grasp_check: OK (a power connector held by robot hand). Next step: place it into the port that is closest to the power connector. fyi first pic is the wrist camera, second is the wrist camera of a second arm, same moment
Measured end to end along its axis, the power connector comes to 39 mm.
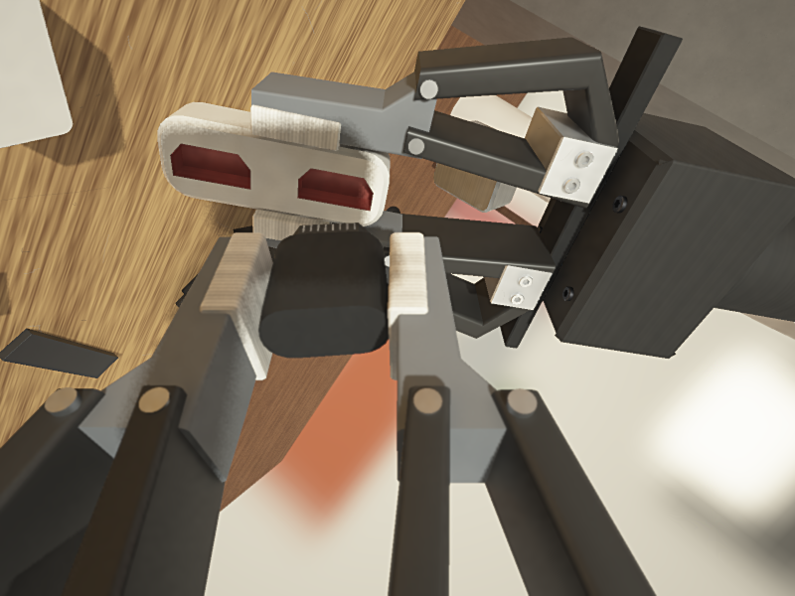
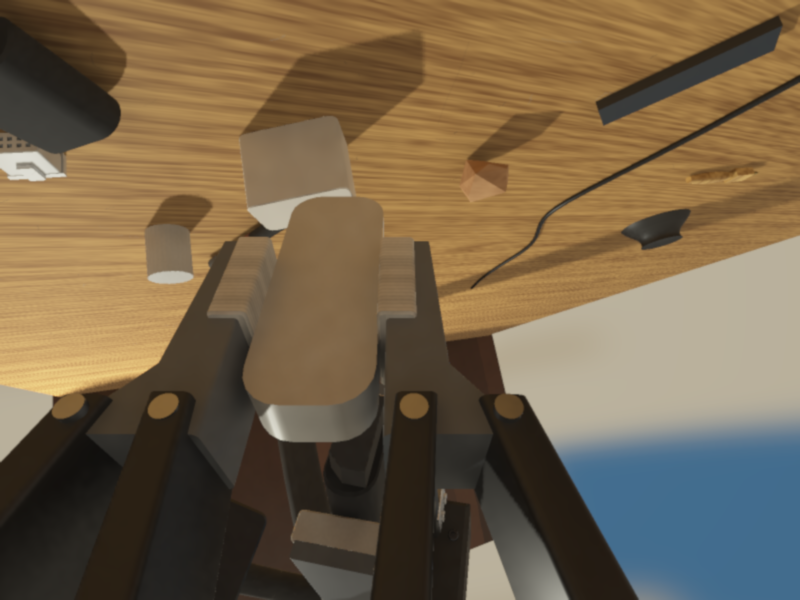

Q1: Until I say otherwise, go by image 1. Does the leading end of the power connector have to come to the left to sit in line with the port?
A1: yes
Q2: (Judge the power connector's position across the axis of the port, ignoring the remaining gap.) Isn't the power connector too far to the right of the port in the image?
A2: Yes
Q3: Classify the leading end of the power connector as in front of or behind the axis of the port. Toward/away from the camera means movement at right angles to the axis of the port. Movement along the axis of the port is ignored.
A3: behind
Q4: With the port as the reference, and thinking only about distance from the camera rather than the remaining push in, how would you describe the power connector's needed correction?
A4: Closer to the camera
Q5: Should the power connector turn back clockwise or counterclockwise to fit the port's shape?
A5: clockwise
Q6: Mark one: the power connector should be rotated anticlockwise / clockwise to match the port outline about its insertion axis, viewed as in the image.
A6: clockwise
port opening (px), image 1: (336, 189)
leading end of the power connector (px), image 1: (331, 239)
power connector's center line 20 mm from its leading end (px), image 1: (329, 281)
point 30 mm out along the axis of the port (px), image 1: (322, 239)
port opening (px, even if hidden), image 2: (325, 380)
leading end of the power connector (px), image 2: (357, 427)
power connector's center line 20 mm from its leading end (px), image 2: (360, 466)
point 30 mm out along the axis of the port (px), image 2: (338, 440)
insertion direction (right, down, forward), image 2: [0.00, -0.70, -0.71]
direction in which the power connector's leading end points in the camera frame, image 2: [0.01, -0.76, -0.64]
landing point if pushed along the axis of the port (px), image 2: (351, 386)
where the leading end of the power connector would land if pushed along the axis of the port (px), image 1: (339, 208)
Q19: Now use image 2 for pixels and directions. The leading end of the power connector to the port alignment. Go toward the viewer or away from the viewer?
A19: away
